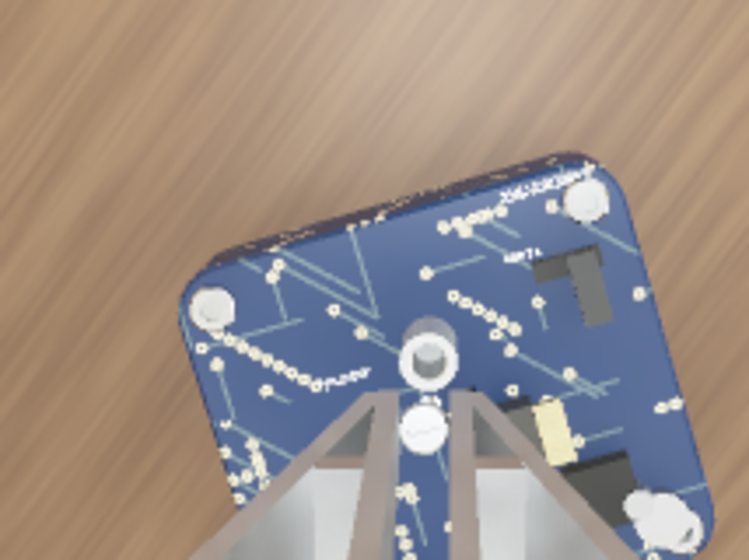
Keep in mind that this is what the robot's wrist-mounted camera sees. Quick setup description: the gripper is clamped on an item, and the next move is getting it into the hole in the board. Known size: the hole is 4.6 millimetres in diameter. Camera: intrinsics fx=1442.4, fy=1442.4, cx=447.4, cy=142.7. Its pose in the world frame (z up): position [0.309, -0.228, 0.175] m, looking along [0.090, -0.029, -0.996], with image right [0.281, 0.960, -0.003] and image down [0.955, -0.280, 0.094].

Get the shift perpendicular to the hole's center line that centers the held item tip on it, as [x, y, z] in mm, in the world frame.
[-2.7, 0.4, 0.0]
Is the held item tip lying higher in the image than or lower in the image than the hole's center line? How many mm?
2.7 mm lower
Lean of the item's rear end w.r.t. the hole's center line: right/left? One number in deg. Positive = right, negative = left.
-2
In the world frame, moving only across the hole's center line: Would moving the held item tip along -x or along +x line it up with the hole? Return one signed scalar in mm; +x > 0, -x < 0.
-2.7
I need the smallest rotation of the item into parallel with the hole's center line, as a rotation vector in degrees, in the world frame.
[0, 7, 0]
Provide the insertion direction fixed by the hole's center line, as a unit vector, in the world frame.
[0.00, 0.00, -1.00]
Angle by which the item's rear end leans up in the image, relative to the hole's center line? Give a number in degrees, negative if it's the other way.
7
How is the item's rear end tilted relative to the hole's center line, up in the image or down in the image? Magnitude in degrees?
7° up
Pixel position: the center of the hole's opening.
(428, 362)
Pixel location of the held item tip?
(430, 407)
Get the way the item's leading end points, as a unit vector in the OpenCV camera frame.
[0.03, 0.03, 1.00]
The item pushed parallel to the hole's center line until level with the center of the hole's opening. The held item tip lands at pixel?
(431, 383)
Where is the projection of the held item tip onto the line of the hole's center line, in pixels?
(426, 385)
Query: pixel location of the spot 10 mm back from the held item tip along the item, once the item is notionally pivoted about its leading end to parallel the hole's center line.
(428, 431)
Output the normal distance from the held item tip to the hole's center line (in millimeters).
2.8
